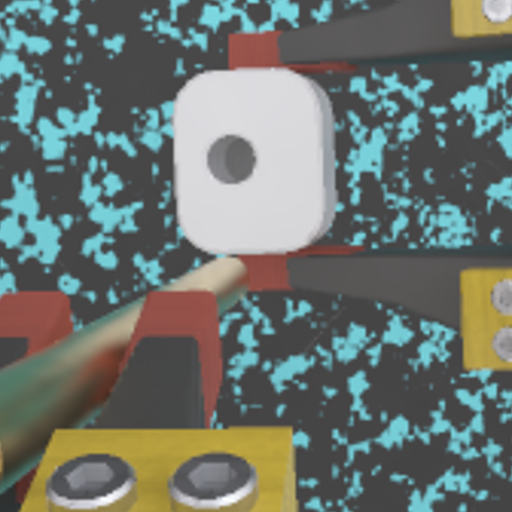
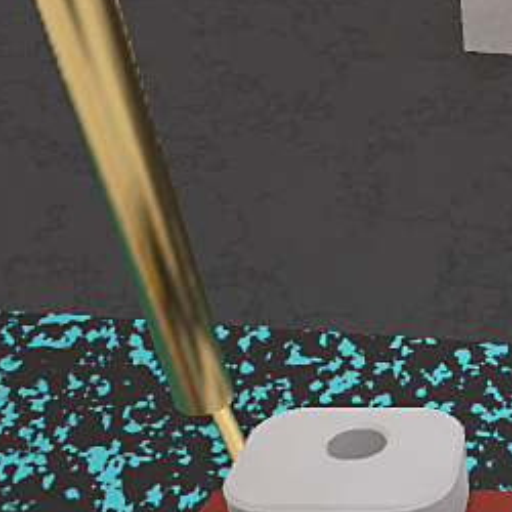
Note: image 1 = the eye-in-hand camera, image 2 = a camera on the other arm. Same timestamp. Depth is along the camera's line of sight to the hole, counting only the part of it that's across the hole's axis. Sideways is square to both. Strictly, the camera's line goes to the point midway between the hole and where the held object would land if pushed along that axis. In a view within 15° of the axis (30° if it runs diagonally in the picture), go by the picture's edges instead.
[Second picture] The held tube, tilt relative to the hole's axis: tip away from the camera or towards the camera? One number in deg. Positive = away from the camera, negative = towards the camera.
4
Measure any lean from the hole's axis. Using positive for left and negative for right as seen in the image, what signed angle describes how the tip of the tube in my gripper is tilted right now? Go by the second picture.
-2°
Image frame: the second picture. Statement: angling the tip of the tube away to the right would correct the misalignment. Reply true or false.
false
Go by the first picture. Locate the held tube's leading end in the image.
(226, 279)
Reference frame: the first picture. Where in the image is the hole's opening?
(230, 159)
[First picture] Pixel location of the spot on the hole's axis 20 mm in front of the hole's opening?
(204, 160)
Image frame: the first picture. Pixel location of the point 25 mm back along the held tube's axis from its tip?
(204, 294)
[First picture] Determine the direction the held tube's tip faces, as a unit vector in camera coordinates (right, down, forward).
[0.00, -0.05, 1.00]
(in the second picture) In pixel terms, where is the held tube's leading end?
(205, 399)
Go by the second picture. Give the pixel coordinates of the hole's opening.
(356, 440)
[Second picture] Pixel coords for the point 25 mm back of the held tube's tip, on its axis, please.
(154, 242)
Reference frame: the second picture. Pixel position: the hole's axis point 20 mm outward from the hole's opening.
(336, 321)
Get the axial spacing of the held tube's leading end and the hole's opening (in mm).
7
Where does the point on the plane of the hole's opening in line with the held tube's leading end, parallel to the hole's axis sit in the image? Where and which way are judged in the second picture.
(216, 440)
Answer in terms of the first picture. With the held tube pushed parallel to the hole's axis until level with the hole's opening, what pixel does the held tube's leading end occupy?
(235, 276)
